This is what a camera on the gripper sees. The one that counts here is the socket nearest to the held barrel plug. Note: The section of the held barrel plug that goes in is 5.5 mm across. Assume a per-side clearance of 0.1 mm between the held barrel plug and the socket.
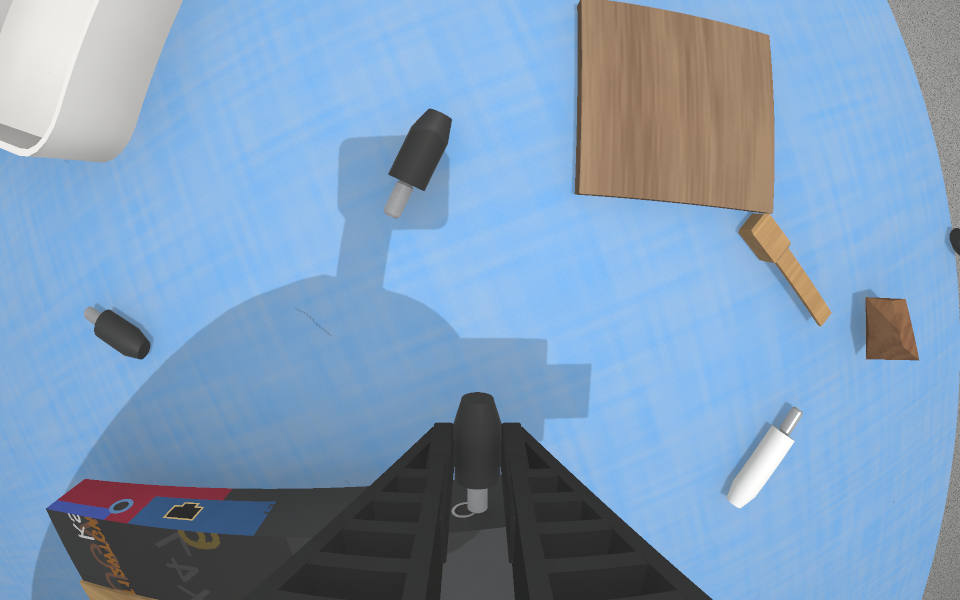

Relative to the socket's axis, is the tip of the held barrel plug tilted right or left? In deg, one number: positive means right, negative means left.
-7

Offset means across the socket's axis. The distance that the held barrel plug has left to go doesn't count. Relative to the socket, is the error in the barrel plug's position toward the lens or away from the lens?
Toward the lens

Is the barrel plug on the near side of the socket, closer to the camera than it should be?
Yes

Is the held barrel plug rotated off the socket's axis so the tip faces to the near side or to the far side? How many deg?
2° to the far side

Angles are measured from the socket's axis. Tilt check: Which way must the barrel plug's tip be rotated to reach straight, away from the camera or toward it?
The tip must be rotated 2° toward the camera.
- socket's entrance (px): [464, 509]
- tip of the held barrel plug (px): [477, 509]
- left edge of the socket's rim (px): [454, 511]
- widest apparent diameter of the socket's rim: 21 px
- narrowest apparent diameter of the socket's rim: 11 px
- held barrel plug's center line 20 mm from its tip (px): [477, 448]
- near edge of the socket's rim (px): [465, 515]
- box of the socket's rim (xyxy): [454, 504, 475, 515]
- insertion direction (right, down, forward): [0.13, 0.98, 0.17]
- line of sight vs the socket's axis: 55°
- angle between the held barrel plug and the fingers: 90°
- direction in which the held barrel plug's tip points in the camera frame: [0.00, 0.98, 0.20]

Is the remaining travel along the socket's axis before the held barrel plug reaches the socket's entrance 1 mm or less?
yes
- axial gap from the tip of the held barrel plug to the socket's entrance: 0.4 mm
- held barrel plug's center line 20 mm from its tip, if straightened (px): [467, 447]
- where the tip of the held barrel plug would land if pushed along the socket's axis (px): [477, 510]
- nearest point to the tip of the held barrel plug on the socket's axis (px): [464, 508]
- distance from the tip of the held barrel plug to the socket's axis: 3.7 mm
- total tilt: 8°
